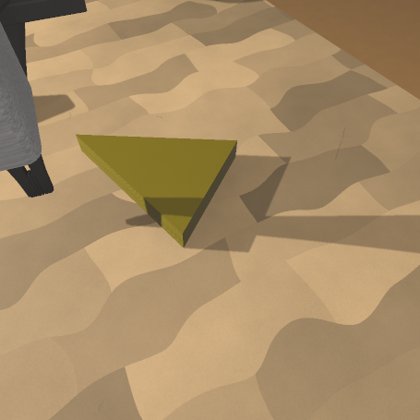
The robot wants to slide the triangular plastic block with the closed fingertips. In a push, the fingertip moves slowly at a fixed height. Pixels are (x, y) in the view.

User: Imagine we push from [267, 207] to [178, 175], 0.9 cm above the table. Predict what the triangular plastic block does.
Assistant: It slides along with almost no turn.
